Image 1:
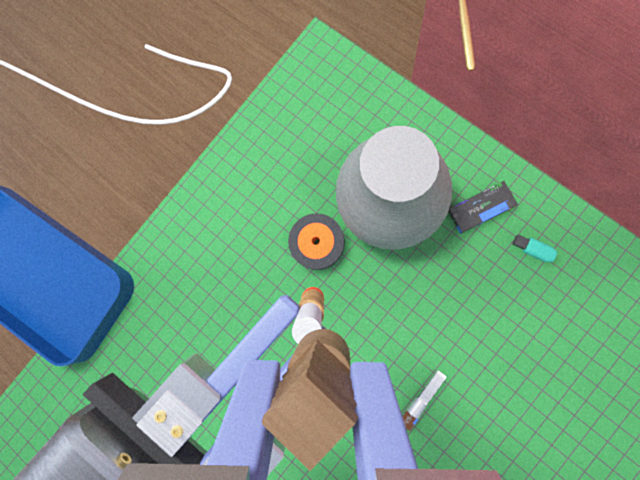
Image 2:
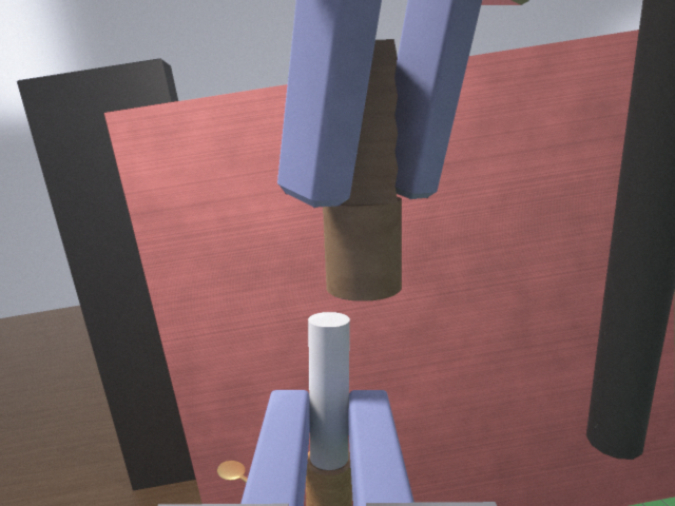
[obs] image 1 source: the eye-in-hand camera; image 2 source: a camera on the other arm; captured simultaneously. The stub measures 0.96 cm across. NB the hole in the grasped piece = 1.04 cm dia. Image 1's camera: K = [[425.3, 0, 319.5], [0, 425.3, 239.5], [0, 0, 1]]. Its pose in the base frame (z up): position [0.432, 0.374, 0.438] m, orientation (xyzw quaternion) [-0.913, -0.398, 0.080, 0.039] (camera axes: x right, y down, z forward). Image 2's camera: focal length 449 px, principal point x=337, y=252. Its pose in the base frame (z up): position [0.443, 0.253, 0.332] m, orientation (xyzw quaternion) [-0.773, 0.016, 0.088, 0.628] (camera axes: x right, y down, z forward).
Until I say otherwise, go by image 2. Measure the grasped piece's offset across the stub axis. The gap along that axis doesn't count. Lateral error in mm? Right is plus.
8.0 mm
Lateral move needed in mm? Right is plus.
-8.0 mm
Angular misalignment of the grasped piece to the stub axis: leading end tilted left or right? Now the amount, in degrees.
right, 2°
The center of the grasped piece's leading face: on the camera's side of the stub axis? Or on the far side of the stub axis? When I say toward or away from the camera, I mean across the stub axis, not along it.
camera's side
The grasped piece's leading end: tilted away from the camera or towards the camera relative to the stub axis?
away
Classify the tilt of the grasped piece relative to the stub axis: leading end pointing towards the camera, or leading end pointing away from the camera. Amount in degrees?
away, 2°
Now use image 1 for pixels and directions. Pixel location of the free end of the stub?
x=306, y=331
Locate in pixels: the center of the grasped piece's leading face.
x=322, y=356
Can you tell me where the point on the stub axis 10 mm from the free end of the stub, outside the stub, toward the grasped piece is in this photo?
x=305, y=338
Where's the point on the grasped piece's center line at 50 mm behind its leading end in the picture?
x=308, y=422
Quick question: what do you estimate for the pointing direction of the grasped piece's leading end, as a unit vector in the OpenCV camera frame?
[0.06, 0.02, 1.00]
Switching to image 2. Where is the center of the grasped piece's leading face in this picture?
x=364, y=288
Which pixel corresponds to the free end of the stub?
x=329, y=319
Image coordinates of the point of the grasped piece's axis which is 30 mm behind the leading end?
x=360, y=153
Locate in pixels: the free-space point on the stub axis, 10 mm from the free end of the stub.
x=328, y=277
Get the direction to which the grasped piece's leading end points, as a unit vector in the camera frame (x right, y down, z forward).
[0.04, 0.97, 0.25]
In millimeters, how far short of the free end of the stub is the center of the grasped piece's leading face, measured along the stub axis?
7.8 mm
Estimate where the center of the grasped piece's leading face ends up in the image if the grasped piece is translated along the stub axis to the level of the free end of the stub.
x=363, y=320
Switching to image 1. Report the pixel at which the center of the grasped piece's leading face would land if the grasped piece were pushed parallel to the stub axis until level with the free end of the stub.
x=322, y=350
